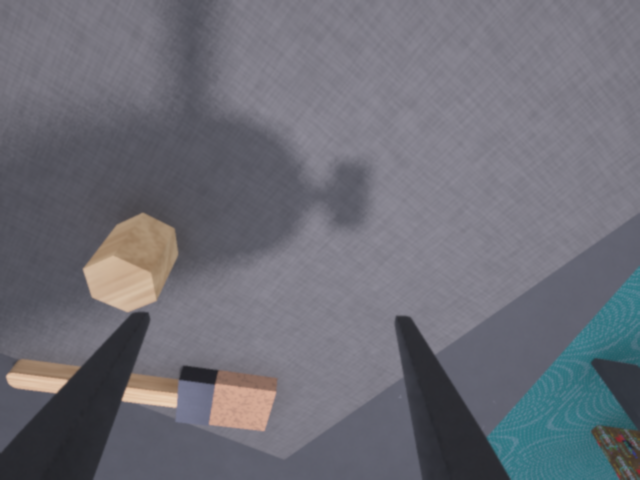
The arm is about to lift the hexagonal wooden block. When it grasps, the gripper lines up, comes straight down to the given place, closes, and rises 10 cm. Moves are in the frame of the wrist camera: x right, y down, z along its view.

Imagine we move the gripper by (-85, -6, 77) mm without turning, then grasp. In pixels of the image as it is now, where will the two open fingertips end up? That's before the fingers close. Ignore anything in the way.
(51, 277) and (208, 279)

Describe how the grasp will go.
It's held firmly, and lifts cleanly.
